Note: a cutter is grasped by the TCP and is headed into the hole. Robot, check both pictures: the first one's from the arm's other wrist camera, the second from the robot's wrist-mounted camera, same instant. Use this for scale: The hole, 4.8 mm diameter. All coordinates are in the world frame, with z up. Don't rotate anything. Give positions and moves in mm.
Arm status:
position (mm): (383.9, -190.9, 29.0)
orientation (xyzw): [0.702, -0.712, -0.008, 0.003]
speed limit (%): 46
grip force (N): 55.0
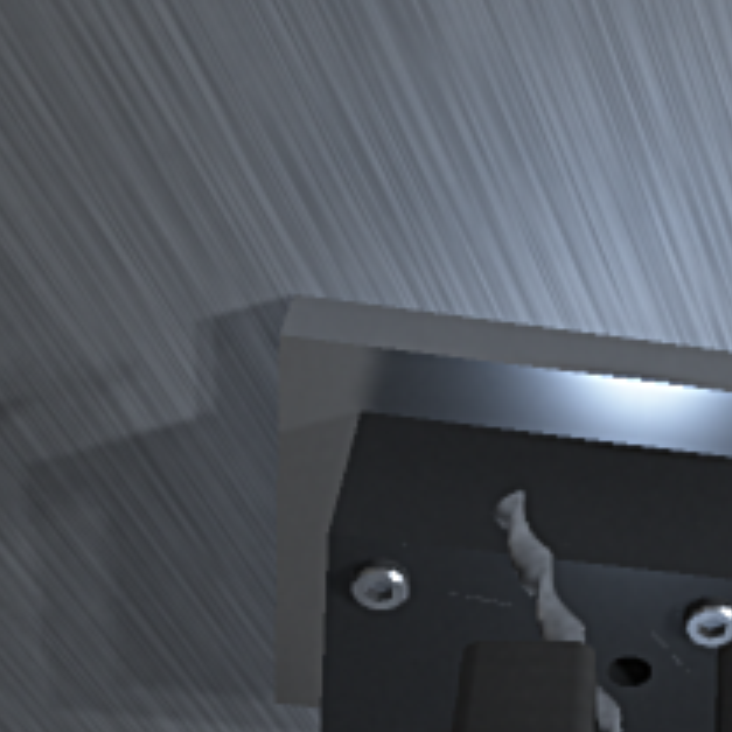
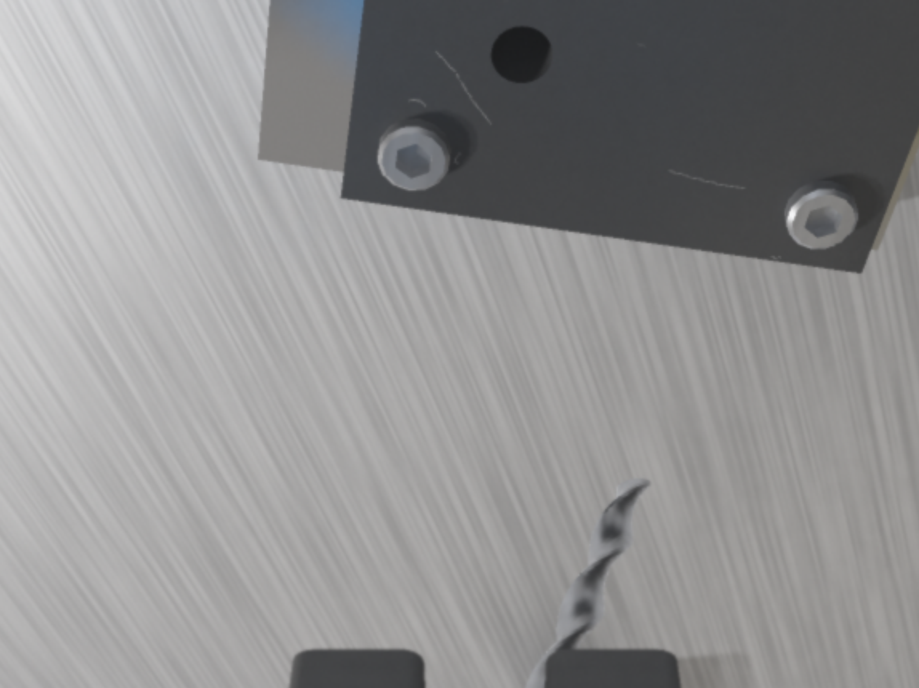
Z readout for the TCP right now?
29.0
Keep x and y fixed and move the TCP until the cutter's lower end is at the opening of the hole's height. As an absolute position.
(383.9, -190.9, 17.3)
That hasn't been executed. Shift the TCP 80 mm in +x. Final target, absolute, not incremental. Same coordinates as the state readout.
(463.9, -190.9, 29.0)
